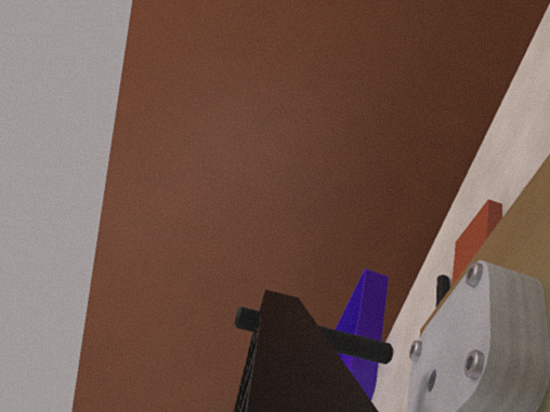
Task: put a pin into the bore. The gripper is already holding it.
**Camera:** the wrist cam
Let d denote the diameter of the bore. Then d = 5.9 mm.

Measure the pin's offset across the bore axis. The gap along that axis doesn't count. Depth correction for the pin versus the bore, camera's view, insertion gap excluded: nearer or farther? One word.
nearer

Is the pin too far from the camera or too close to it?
Too far from the camera, by 6 mm.

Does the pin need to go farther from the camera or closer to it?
Closer to the camera, by 6 mm.

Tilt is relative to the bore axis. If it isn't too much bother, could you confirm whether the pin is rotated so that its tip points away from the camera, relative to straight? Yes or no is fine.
Yes

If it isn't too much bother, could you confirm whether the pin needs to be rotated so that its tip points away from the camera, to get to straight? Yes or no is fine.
No

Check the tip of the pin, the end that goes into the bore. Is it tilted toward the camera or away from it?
Away from it

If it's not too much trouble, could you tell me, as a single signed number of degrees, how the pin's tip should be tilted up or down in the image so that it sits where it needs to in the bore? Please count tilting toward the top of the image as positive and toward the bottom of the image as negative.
-5.1°

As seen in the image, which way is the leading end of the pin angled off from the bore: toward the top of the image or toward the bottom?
top

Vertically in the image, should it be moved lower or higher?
Lower
